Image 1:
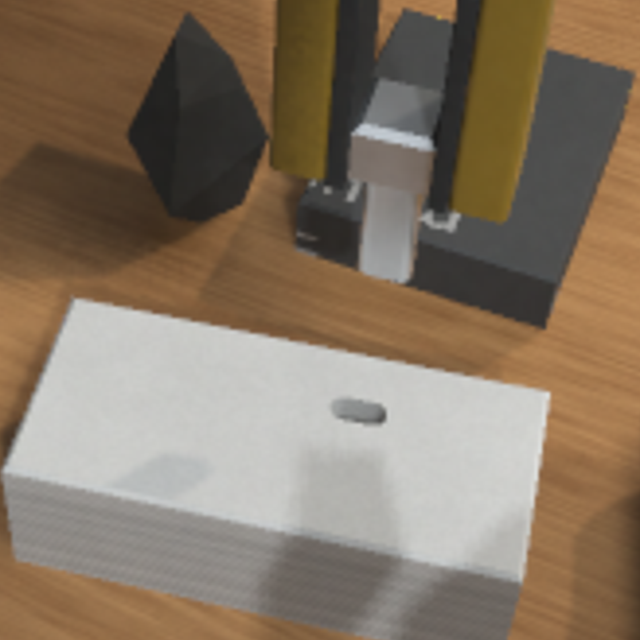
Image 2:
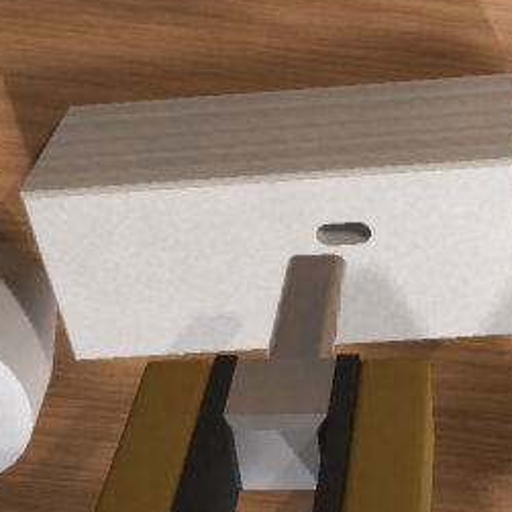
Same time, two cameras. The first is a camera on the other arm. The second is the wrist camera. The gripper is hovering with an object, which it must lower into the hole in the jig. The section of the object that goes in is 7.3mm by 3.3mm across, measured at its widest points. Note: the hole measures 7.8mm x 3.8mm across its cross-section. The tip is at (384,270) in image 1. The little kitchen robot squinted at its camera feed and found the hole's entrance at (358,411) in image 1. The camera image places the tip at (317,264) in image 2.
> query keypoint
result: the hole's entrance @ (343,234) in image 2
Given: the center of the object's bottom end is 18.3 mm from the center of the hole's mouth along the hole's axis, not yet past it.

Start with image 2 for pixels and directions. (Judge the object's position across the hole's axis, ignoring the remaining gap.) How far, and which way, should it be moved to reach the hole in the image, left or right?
3 mm right
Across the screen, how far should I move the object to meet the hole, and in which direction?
3 mm to the right
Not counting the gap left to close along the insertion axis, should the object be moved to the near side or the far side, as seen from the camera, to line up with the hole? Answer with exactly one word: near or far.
far
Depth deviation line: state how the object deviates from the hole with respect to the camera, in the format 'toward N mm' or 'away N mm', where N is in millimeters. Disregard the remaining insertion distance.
toward 10 mm
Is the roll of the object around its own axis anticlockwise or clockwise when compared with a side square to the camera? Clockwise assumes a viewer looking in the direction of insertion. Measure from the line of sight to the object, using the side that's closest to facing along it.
Anticlockwise
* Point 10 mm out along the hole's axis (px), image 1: (364,366)
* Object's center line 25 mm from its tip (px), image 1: (401,135)
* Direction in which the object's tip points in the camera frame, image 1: [-0.03, 0.68, 0.73]
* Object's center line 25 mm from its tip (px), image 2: (286,423)
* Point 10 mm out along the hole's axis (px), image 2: (335,282)
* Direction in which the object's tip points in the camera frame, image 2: [0.02, -0.47, 0.88]
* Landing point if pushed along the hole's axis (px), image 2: (335,175)
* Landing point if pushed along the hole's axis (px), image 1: (374,355)
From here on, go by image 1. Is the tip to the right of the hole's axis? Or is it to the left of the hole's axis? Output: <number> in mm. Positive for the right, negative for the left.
1
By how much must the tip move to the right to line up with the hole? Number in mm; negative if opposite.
-1
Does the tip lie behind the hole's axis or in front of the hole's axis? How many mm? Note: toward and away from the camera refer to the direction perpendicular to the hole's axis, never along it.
Behind, 10 mm
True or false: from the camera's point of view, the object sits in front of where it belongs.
False
